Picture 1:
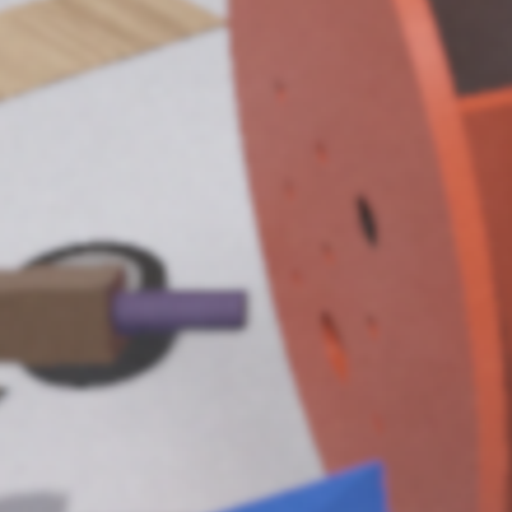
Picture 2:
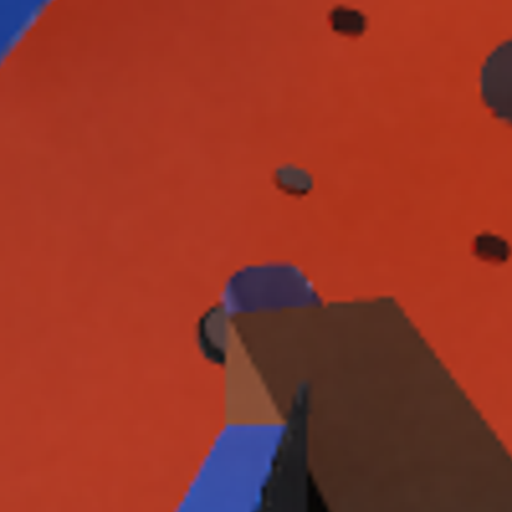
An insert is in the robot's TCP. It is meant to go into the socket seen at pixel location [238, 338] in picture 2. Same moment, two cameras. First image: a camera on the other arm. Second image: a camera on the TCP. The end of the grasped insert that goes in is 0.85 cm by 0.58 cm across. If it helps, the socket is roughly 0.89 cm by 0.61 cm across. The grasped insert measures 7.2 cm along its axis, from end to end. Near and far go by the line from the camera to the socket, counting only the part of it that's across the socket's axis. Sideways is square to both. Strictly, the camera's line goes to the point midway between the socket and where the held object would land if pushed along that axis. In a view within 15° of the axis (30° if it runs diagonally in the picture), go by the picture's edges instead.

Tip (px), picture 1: [246, 309]
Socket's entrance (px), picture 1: [367, 221]
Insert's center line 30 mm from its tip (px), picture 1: [47, 313]
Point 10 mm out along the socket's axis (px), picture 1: [301, 234]
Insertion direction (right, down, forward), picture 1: [0.95, -0.21, 0.24]
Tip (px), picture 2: [264, 289]
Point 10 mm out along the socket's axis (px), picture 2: [224, 367]
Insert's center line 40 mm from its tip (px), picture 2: [376, 480]
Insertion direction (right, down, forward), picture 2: [0.00, -0.02, 1.00]
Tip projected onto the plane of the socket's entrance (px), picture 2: [286, 244]
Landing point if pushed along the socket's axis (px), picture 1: [367, 283]
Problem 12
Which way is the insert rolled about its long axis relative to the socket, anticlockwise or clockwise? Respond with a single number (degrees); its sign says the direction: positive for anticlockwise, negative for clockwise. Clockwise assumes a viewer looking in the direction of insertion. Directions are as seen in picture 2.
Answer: 19
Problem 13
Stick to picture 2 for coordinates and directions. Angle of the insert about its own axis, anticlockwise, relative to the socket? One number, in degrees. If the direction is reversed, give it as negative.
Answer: 19
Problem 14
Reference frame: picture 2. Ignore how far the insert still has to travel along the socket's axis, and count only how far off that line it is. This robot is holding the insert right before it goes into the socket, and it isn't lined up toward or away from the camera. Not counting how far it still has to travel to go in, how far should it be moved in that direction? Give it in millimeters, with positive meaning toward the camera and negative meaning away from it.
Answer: -11.9 mm
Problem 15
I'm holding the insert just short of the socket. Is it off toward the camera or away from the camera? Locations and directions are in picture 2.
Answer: It's off toward the camera.
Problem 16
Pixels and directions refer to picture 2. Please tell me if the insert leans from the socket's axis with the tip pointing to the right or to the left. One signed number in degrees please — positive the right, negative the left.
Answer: -20
